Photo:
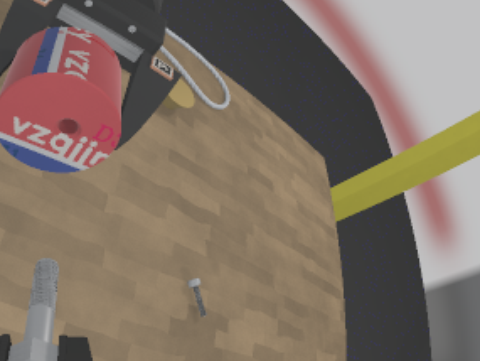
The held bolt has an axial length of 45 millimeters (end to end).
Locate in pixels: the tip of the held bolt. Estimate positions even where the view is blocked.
(47, 266)
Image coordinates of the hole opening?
(67, 129)
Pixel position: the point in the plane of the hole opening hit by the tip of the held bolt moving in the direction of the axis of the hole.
(67, 129)
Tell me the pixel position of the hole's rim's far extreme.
(66, 136)
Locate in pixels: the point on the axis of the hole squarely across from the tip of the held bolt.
(47, 266)
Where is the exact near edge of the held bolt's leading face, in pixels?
(48, 257)
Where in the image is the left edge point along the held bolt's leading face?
(35, 265)
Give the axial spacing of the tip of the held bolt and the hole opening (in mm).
70.0 mm
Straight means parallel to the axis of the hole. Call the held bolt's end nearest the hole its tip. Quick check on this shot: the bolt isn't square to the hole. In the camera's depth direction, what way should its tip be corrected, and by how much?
Toward the camera, 22°
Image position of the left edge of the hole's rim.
(57, 127)
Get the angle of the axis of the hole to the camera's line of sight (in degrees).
40°
